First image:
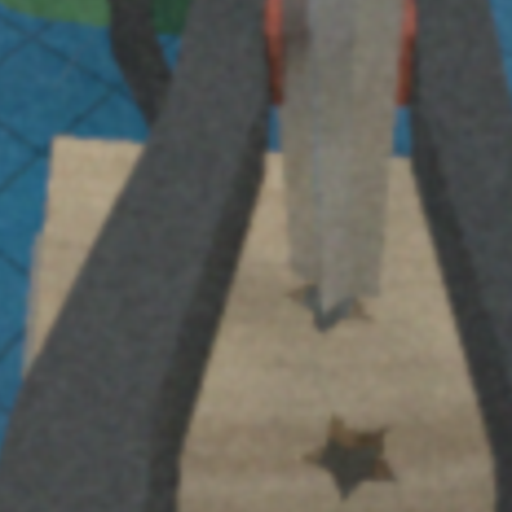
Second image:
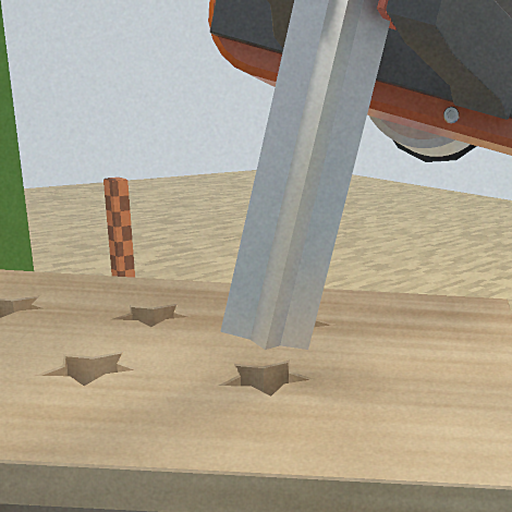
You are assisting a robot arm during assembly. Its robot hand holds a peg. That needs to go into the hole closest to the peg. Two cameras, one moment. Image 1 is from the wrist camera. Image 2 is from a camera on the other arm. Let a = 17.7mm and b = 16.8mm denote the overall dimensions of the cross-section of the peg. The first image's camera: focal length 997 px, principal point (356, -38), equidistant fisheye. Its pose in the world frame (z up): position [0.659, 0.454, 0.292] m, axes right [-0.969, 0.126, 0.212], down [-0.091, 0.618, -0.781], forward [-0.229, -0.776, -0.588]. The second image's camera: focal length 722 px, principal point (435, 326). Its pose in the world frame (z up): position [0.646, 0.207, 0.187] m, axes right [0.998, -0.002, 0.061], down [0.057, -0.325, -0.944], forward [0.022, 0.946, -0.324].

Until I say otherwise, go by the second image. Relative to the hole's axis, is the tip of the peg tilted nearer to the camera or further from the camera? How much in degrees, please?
Nearer, 4°
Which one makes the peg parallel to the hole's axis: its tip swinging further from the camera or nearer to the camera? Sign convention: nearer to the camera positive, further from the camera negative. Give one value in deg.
-4
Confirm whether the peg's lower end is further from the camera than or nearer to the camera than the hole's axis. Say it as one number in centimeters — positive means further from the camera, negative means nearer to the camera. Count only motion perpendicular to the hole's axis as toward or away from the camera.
0.0
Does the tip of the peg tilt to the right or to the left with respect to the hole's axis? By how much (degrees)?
Left, 13°
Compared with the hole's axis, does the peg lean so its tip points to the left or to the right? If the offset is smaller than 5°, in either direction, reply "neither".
Left
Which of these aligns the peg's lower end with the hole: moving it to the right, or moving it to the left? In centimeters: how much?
0.0 cm
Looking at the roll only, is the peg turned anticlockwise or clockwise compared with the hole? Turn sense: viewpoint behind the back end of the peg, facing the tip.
Clockwise
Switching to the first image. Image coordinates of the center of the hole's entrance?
(330, 297)
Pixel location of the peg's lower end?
(339, 273)
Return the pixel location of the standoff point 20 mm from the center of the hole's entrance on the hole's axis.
(351, 239)
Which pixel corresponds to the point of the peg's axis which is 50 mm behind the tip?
(340, 128)
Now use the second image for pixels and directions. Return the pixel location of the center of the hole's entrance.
(265, 376)
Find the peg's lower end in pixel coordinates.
(265, 337)
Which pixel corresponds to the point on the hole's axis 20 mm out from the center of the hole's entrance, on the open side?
(264, 284)
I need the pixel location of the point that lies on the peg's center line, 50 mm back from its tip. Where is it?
(323, 91)
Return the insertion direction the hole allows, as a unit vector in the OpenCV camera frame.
[-0.06, 0.94, 0.32]
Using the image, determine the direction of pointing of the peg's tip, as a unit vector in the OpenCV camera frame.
[-0.27, 0.94, 0.19]
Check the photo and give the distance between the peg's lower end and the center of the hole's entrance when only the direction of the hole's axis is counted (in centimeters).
0.9 cm
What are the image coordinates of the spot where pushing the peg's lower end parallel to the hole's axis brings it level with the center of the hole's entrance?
(265, 376)
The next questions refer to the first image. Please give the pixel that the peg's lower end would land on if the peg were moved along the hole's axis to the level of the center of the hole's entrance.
(330, 297)
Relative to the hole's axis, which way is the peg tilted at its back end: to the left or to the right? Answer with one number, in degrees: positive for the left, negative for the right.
8
